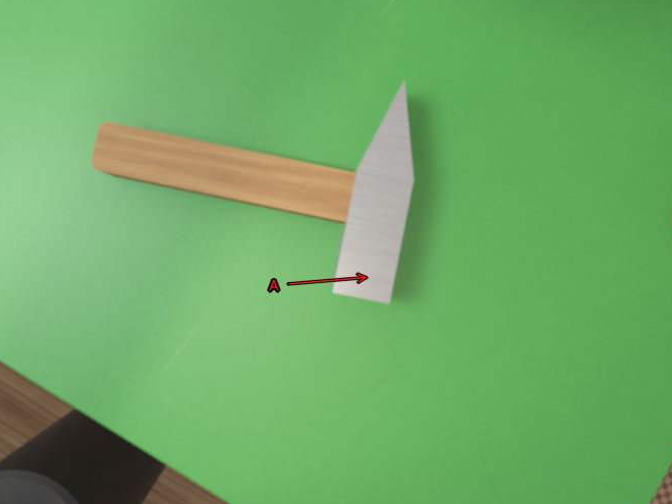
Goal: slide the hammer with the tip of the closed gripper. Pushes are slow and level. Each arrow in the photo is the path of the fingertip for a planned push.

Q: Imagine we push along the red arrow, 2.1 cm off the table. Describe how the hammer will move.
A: It slides, and turns counterclockwise by about 20° (seen from above).
